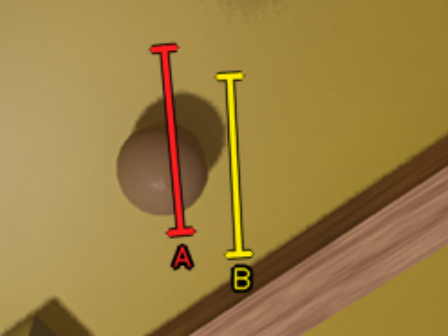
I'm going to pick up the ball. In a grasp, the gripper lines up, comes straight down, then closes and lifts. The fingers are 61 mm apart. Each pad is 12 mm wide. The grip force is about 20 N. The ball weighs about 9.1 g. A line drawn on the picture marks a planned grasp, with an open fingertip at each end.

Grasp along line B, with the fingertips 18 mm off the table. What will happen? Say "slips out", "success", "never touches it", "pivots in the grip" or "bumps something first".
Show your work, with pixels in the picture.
Open fingertips: [229, 76] and [239, 254]
Way in: clear.
Between the pads: nothing. They close 3 mm to the side of it.
Answer: never touches it
